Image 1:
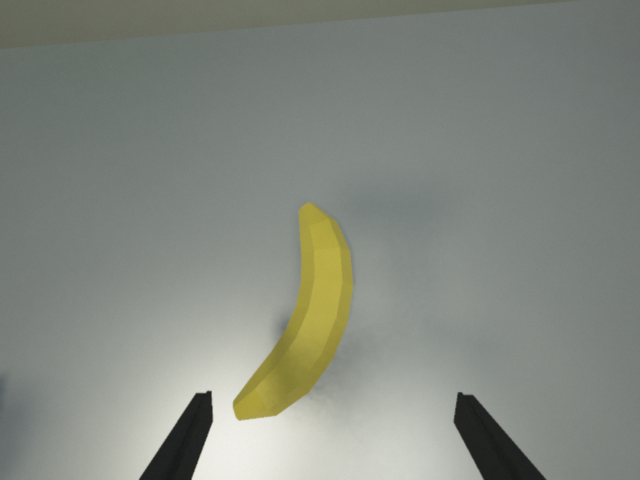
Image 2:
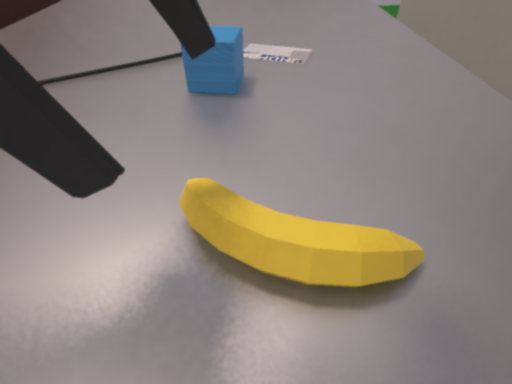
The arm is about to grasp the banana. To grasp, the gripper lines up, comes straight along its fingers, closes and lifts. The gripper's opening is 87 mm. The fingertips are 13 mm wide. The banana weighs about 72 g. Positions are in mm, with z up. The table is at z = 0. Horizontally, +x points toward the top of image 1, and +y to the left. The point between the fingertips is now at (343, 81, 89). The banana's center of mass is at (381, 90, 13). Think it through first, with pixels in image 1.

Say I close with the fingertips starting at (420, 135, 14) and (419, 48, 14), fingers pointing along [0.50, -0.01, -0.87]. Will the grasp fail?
Open fingertips: (239, 248) and (376, 250)
Their height above the table: 14 mm
Way in: clear.
The fingers overlap it by 20 mm from their tips.
Width at the pads: 32 mm
Once gripped, the pads press on it about 15° from head-on.
Weight: about 72 g
Center of mass: (310, 311)
The pads can hold that.
Answer: No.
